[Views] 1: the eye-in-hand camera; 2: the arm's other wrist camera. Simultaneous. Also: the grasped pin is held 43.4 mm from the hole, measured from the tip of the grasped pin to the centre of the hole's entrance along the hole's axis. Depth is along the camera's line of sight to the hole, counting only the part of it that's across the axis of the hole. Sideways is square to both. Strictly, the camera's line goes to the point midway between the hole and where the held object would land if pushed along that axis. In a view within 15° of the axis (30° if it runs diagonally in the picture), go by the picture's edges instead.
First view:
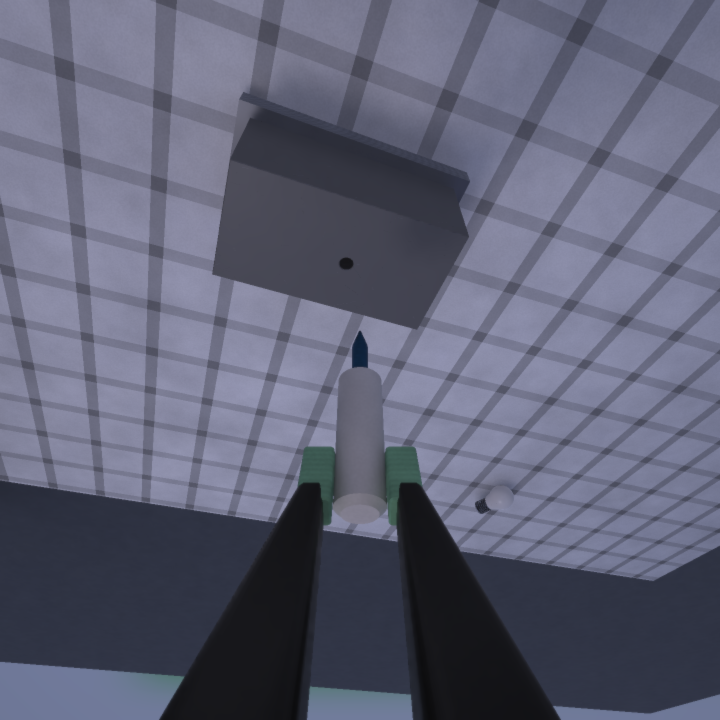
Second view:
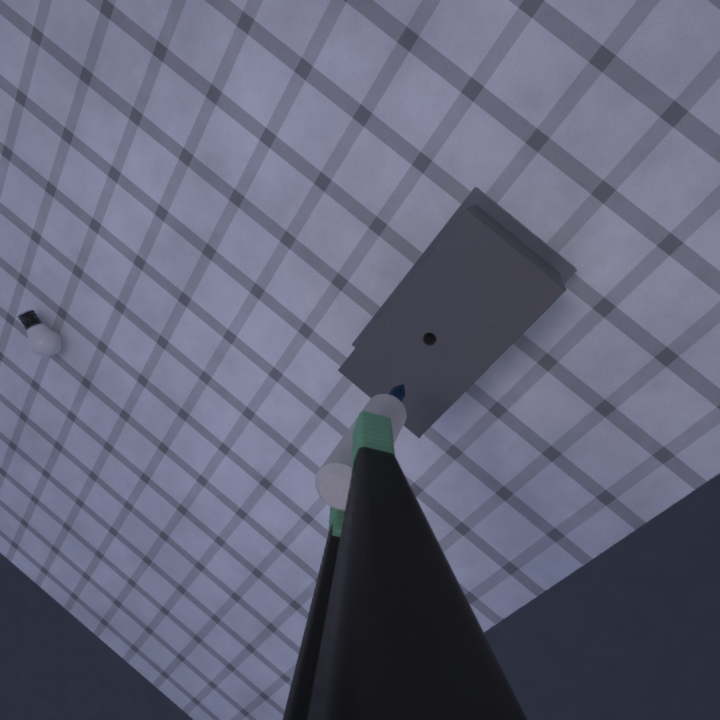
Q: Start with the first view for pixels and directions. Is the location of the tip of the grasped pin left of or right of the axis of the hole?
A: Right

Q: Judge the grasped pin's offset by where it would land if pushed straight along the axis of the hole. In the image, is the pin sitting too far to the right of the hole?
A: Yes
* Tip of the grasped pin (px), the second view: (403, 385)
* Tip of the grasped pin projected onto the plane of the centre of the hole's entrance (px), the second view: (424, 350)
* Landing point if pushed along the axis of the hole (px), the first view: (359, 265)
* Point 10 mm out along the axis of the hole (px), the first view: (345, 277)
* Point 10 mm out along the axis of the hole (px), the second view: (425, 345)
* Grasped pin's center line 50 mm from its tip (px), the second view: (363, 449)
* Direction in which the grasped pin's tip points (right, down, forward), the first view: [0.00, -0.70, 0.72]

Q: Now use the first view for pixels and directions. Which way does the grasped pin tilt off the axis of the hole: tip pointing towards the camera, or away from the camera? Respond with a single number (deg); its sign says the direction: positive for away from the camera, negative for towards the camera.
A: 0
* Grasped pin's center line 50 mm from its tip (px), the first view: (359, 445)
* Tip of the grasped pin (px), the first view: (359, 331)
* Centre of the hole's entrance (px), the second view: (429, 339)
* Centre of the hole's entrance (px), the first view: (346, 264)

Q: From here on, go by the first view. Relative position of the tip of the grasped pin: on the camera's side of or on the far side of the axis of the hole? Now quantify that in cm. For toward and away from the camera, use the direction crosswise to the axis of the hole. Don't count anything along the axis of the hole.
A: Far side, 0.03 cm
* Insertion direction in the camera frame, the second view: [0.31, -0.33, 0.89]
